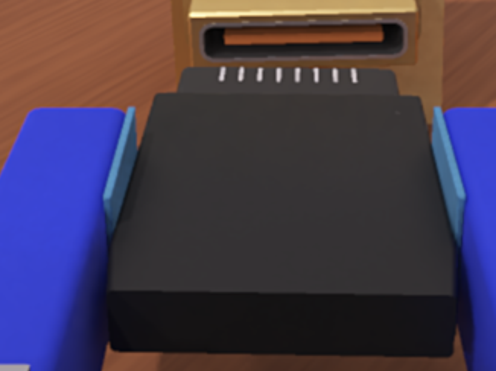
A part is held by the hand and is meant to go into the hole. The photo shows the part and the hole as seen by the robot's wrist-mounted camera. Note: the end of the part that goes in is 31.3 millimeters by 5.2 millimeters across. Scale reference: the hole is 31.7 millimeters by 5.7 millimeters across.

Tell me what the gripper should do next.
Tilt the part's tail end 2° away from the camera, pivoting on its leading end. Shift the part 2.5 mm right. Then slide it straight in.
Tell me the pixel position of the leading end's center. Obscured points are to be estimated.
(288, 83)
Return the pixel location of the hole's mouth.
(303, 40)
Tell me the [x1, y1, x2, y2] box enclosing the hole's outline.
[203, 22, 403, 58]
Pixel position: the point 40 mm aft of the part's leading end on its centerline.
(282, 289)
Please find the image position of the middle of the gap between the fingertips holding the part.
(284, 171)
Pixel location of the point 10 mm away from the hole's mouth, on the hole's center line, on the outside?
(304, 75)
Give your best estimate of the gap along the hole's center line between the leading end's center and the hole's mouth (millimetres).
11.6 mm
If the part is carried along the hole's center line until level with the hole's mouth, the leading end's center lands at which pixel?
(288, 41)
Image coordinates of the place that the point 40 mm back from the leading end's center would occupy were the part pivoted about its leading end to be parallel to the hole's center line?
(289, 301)
